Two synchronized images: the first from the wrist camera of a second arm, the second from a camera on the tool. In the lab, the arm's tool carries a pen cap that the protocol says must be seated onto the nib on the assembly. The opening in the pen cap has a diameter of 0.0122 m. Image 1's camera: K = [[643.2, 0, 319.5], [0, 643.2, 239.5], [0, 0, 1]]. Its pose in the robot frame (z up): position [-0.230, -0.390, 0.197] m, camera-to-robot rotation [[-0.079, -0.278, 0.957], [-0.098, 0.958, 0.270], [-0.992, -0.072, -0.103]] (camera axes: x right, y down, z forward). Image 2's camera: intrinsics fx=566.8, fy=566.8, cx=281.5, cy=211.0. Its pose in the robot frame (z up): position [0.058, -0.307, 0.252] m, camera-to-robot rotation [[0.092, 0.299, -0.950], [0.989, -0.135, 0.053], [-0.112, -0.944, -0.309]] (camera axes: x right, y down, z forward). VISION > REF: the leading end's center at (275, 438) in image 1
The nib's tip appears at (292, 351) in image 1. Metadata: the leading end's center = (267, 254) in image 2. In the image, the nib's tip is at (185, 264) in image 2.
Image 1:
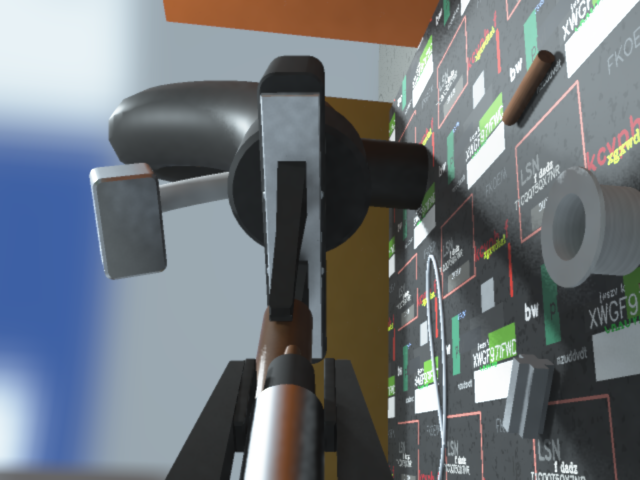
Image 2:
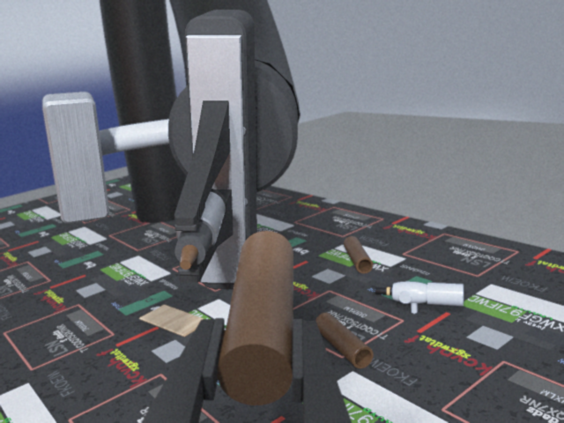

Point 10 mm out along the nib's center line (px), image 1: (294, 327)
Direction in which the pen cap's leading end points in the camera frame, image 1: [-0.01, 0.39, -0.92]
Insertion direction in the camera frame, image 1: [-0.01, 0.39, -0.92]
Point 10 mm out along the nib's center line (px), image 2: (179, 281)
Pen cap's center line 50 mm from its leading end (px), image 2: (256, 360)
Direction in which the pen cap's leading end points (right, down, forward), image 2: [0.02, -0.38, 0.92]
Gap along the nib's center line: 2 mm
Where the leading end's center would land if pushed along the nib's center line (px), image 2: (267, 251)
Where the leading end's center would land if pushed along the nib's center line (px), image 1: (275, 443)

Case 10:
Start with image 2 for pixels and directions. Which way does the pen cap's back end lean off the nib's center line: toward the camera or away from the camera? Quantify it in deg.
0°

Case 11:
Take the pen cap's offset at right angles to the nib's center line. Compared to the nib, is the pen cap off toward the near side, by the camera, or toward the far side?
Toward the near side, 11 mm.

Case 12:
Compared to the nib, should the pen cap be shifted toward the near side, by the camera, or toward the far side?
Toward the far side, 11 mm.

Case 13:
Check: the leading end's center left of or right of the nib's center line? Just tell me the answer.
Right

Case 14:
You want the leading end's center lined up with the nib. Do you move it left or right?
Left
